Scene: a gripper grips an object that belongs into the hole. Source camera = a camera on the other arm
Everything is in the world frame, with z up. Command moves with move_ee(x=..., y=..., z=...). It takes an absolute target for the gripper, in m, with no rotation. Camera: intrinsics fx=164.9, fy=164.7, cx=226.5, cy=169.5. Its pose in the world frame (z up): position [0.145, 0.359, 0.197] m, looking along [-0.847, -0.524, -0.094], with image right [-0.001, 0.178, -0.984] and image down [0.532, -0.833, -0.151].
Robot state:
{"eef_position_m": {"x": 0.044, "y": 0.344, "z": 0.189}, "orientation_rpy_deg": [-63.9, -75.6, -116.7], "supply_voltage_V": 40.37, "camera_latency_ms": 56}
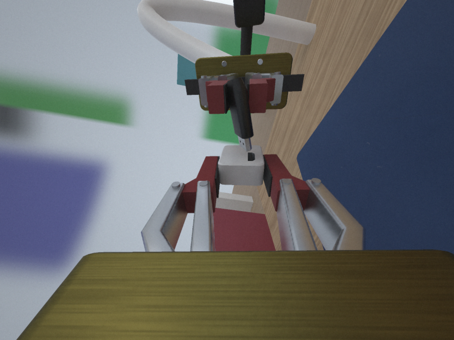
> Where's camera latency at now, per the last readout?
56 ms
